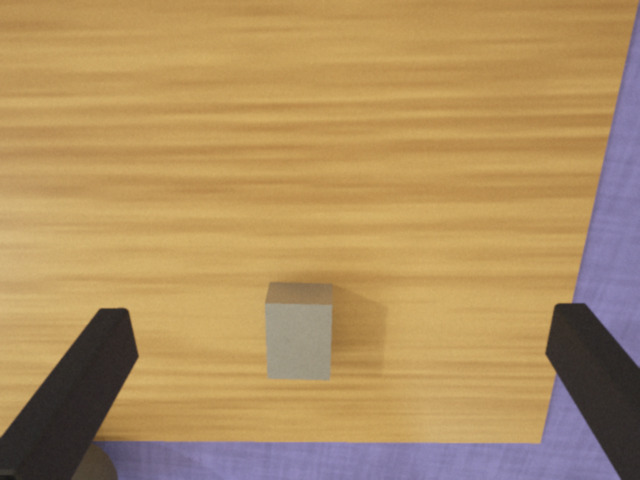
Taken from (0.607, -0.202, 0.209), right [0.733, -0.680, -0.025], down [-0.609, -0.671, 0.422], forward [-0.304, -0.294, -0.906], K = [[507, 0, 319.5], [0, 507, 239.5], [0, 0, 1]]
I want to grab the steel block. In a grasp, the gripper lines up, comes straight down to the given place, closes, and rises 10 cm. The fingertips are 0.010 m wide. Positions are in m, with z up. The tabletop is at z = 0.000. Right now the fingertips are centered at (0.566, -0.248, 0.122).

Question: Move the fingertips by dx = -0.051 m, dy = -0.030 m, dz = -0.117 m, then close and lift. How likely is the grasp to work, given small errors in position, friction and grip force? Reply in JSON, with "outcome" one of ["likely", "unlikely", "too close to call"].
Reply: {"outcome": "likely"}

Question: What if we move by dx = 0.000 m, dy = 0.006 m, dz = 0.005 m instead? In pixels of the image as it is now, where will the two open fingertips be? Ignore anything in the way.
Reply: (103, 328) and (541, 324)

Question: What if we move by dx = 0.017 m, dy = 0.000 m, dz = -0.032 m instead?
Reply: (221, 221) and (559, 215)

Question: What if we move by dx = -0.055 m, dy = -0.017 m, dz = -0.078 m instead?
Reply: (153, 321) and (370, 319)

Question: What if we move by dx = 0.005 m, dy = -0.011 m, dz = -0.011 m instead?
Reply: (201, 321) and (576, 317)
